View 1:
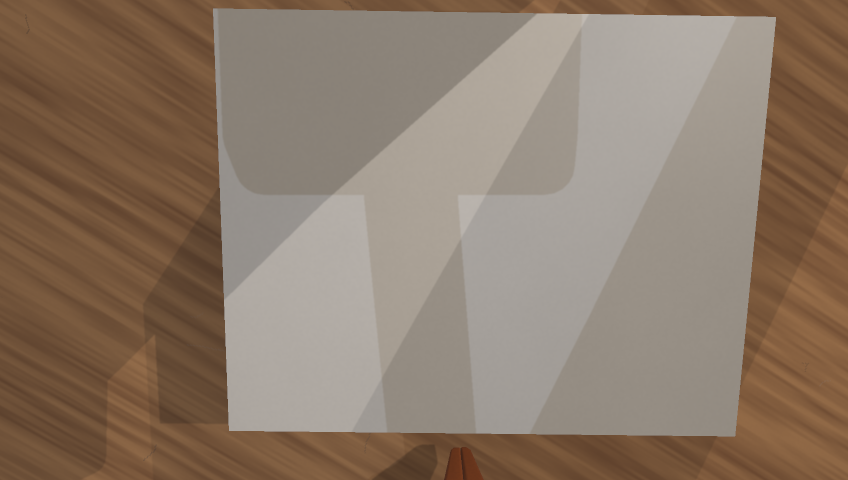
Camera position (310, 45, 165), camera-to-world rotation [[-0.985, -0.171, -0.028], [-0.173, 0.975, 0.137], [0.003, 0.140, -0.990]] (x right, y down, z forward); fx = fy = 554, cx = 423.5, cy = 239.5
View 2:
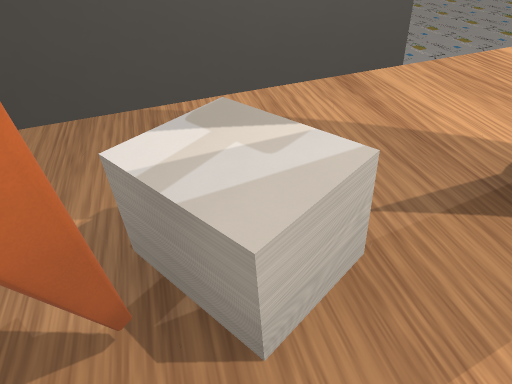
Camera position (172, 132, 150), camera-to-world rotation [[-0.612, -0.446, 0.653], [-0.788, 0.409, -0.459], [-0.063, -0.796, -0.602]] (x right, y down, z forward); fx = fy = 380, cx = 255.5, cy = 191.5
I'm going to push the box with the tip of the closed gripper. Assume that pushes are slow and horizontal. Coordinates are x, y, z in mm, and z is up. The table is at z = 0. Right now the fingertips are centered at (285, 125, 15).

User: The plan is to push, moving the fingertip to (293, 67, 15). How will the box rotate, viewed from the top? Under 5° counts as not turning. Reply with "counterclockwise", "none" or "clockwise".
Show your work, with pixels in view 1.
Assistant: The push goes from (460, 455) to (468, 255).
In view 1, it goes mostly up.
The center of mass is at (473, 217). Projected to the push's height, it's at (467, 211).
The push's line passes through the center of mass.
Pushing up, through the center of mass, slides it with almost no turn.
Answer: none
